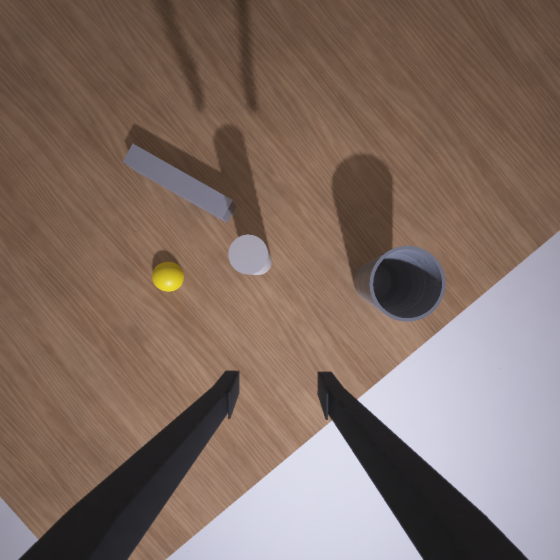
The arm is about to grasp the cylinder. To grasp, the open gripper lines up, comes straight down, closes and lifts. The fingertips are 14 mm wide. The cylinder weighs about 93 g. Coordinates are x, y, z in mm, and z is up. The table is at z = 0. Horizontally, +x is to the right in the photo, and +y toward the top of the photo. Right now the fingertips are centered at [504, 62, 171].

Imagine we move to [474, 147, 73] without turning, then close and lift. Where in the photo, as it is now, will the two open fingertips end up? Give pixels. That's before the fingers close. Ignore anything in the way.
[227, 255] and [272, 255]

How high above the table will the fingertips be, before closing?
73 mm

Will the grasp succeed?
Yes.

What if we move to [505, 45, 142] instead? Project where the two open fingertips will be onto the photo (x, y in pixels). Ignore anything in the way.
[247, 385] and [311, 386]

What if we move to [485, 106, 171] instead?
[207, 308] and [285, 309]

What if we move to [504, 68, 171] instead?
[239, 370] and [317, 371]

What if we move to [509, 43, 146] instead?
[252, 390] and [317, 391]

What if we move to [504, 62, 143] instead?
[246, 363] and [310, 364]

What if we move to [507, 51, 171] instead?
[244, 399] and [322, 400]

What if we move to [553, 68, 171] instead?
[319, 371] and [397, 372]

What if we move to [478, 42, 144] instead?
[210, 391] and [275, 391]
